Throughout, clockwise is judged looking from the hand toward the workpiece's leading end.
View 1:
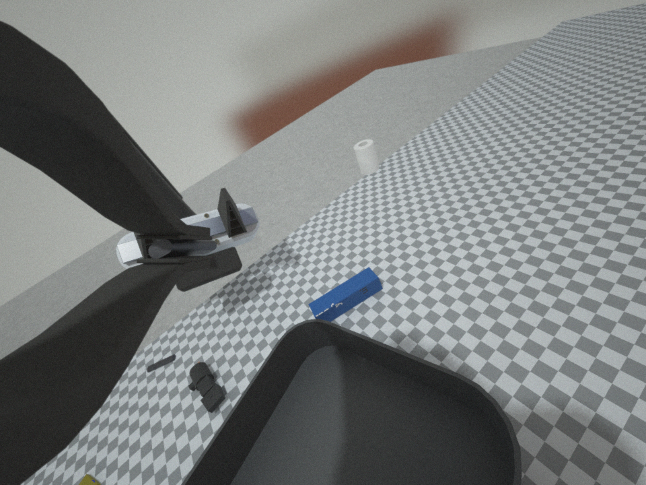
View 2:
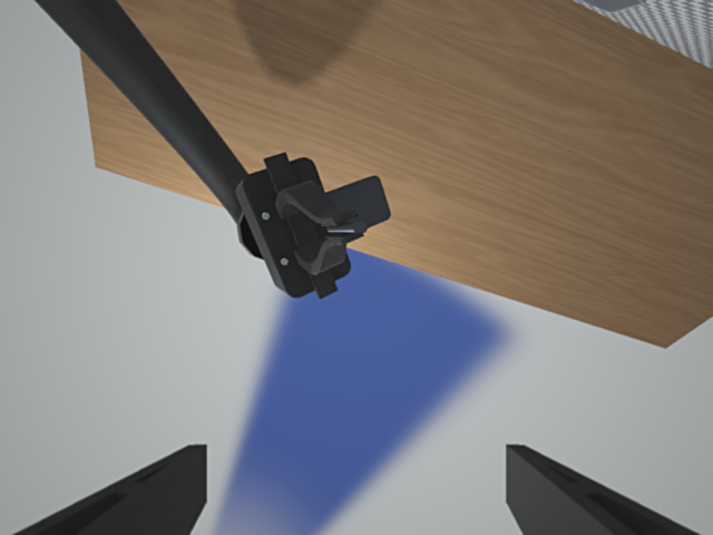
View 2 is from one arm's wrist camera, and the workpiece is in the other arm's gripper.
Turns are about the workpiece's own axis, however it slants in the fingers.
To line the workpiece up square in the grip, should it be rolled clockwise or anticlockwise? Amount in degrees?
26.9° clockwise
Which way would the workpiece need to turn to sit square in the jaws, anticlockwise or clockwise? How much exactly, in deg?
26.9° clockwise
